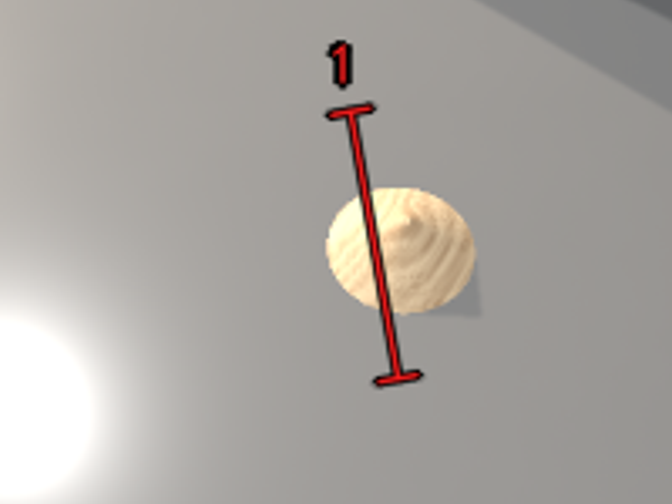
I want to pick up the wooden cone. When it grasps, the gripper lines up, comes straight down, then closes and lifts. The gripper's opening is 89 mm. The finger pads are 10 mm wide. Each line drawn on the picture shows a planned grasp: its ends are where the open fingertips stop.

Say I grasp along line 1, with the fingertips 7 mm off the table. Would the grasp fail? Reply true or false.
true
